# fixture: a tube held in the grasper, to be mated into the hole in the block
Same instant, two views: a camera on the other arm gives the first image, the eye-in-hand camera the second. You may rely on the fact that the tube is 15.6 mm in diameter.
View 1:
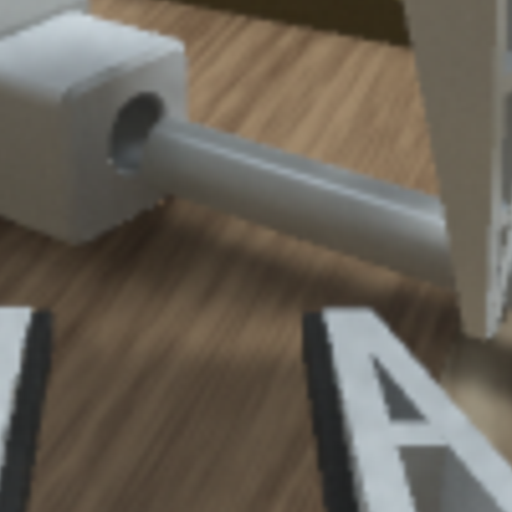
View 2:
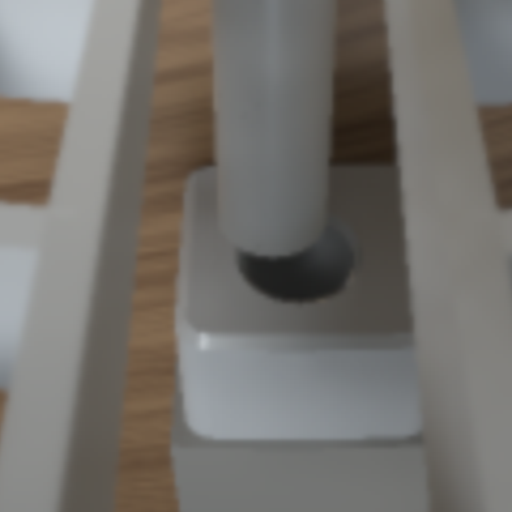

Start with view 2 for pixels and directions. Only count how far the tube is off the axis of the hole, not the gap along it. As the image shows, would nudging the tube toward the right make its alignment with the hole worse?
No
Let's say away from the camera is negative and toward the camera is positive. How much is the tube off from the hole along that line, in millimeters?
-4.7 mm
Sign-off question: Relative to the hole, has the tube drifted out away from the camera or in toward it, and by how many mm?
Out away from the camera, 4.7 mm
